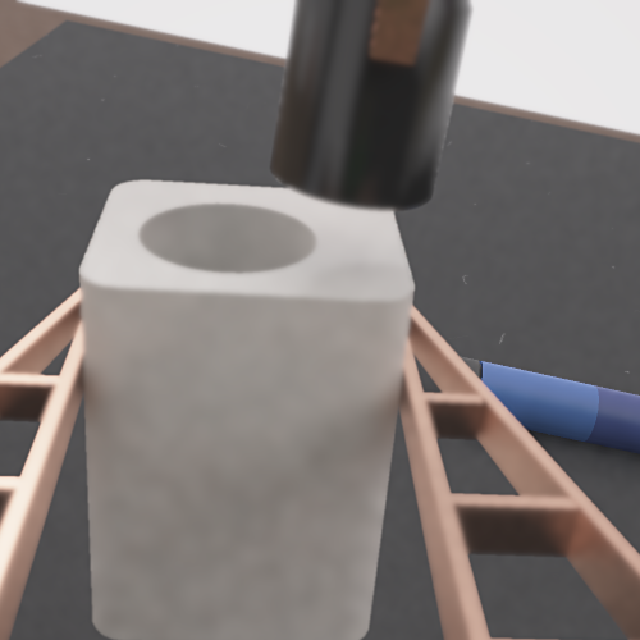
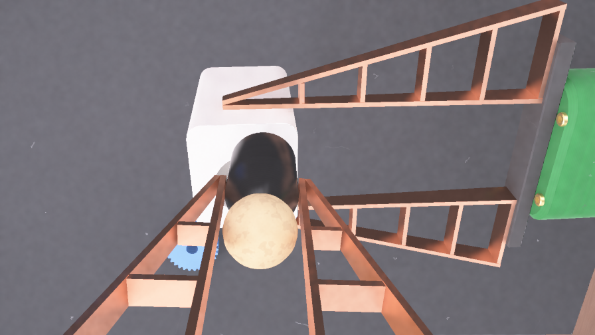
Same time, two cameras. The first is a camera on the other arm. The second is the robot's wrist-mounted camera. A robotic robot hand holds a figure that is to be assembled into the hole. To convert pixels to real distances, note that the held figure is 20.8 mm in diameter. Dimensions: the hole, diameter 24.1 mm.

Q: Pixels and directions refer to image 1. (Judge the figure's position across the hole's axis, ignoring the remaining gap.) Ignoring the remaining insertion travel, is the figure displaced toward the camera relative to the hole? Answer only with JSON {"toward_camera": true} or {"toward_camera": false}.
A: {"toward_camera": true}

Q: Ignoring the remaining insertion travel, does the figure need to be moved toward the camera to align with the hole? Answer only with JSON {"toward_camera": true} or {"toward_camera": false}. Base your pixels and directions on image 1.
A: {"toward_camera": false}

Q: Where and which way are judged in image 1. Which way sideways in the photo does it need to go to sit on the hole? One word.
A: left

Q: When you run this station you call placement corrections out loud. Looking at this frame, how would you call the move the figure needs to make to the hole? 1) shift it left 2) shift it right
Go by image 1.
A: 1

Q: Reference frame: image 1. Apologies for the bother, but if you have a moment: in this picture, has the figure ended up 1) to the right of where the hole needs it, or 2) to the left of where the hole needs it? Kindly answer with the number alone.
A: 1

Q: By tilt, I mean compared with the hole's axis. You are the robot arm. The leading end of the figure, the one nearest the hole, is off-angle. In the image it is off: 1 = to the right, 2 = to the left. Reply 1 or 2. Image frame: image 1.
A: 2

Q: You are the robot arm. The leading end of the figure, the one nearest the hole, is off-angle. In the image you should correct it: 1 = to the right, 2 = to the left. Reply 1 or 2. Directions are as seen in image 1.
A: 1

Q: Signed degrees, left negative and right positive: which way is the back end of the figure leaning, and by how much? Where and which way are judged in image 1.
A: +5°

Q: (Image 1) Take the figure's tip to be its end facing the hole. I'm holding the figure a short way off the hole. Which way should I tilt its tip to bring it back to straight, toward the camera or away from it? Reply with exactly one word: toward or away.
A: away

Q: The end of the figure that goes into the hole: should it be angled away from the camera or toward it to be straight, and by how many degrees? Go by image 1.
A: Away from the camera, 2°
